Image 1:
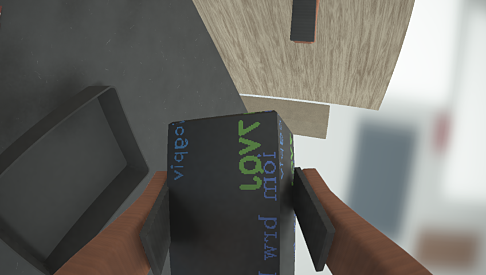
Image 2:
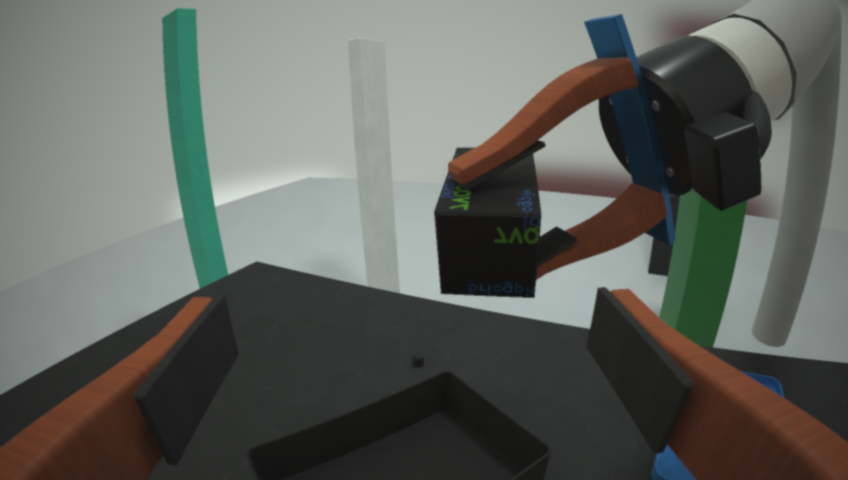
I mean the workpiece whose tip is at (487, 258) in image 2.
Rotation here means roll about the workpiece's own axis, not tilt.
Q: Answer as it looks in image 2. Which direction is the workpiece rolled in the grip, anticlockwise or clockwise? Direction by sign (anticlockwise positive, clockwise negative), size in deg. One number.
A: -21

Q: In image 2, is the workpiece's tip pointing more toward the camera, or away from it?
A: Toward

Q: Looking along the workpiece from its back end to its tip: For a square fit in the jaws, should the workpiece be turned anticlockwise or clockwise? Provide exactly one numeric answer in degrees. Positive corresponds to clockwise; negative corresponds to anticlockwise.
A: 21

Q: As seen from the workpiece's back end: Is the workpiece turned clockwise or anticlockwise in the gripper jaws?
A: Anticlockwise
